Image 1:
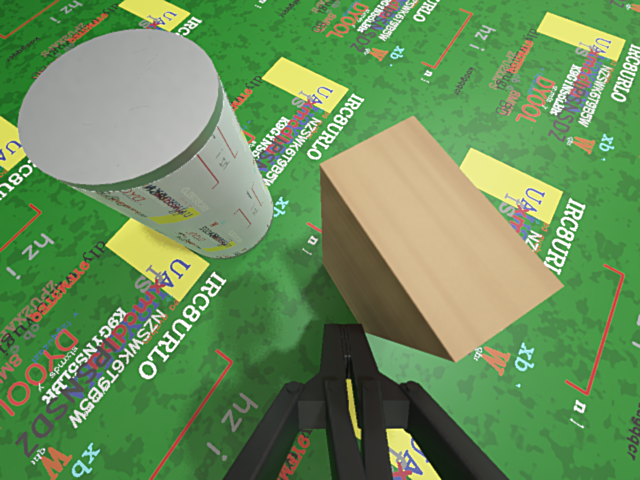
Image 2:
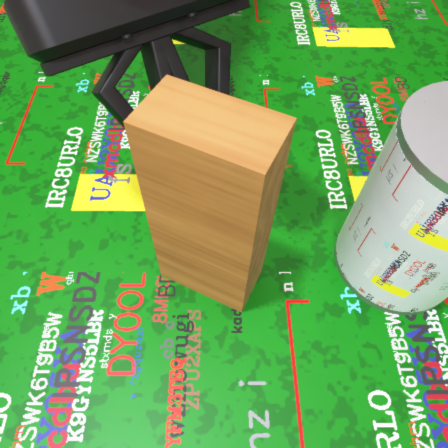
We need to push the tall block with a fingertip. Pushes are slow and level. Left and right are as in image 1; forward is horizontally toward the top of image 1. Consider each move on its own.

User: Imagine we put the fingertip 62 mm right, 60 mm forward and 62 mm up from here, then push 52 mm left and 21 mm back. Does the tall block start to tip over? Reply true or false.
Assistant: true

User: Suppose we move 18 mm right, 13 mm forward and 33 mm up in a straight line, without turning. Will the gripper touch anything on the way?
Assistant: Yes.

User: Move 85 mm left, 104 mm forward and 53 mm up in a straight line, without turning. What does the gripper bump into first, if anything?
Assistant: The can
